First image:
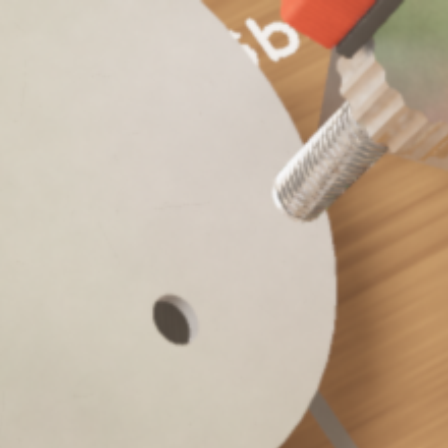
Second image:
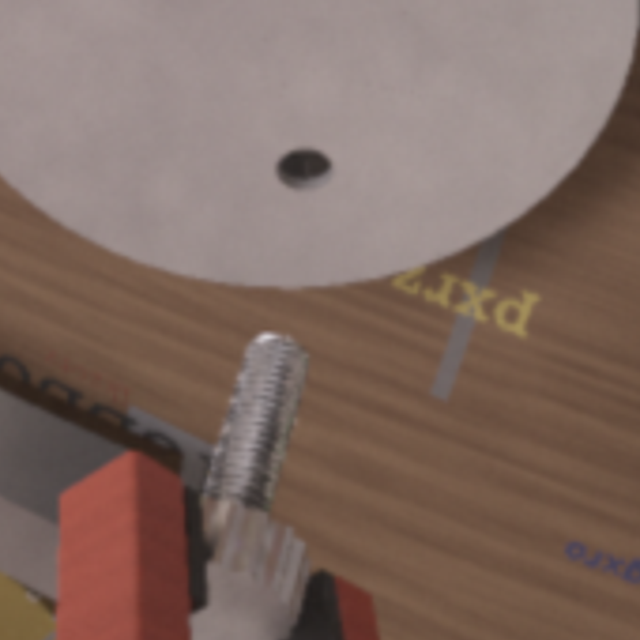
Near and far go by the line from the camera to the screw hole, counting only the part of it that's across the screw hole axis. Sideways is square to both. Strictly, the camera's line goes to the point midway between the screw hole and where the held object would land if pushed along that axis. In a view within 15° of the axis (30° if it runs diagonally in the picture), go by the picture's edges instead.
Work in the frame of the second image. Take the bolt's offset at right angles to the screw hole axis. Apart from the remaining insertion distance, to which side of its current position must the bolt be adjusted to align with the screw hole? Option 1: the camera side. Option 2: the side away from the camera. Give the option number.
2
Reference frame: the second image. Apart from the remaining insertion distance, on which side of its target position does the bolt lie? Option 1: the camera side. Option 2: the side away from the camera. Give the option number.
1
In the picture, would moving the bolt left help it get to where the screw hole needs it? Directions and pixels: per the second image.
No
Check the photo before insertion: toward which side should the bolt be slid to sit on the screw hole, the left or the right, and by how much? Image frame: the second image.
The right, 2 mm
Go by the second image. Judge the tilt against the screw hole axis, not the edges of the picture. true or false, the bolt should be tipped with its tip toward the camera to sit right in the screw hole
true
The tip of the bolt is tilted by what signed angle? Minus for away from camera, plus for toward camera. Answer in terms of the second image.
-2°
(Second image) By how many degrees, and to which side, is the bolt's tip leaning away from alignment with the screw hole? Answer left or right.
9 degrees, right
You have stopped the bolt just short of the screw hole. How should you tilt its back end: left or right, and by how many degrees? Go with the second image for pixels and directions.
Right, 9°
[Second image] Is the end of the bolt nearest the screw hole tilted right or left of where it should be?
right
